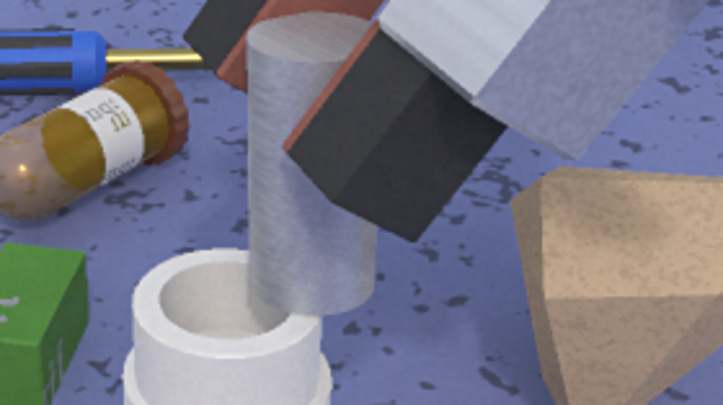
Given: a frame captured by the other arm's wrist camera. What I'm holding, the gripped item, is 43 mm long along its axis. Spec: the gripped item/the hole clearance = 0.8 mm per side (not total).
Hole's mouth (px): [226, 298]
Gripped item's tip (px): [311, 280]
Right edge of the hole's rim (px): [294, 301]
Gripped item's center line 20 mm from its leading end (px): [312, 173]
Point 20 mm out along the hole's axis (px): [226, 192]

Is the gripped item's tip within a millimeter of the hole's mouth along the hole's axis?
Yes
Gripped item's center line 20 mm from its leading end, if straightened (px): [315, 174]
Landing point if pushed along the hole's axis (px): [311, 283]

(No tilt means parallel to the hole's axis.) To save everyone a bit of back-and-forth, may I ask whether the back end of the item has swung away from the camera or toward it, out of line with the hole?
Away

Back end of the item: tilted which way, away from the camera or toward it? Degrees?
Away from the camera, 2°

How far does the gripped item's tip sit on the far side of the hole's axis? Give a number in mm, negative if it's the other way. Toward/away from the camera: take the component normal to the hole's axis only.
5.3
